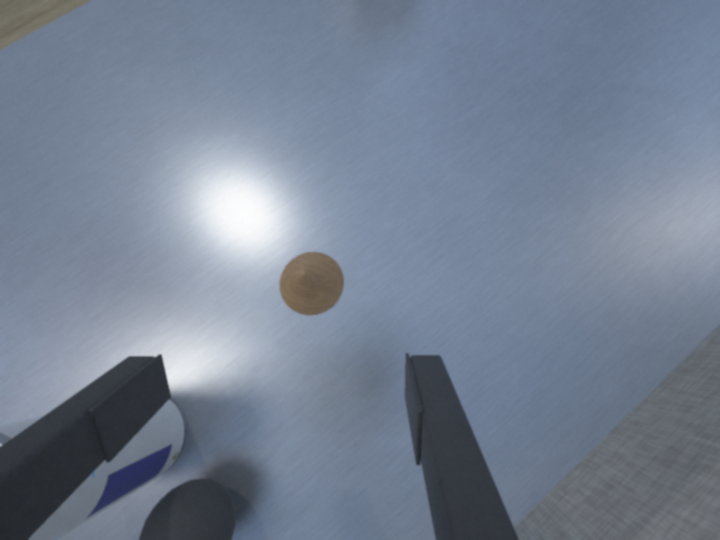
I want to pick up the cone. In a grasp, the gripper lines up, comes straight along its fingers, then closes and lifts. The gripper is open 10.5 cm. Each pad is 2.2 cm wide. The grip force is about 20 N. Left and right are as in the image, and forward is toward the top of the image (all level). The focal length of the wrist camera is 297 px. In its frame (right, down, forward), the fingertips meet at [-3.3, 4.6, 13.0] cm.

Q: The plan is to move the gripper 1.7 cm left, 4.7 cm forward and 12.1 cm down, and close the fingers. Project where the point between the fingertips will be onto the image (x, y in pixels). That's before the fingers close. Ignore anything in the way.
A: [308, 305]

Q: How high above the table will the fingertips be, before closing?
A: 1.1 cm

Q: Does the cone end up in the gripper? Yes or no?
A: No
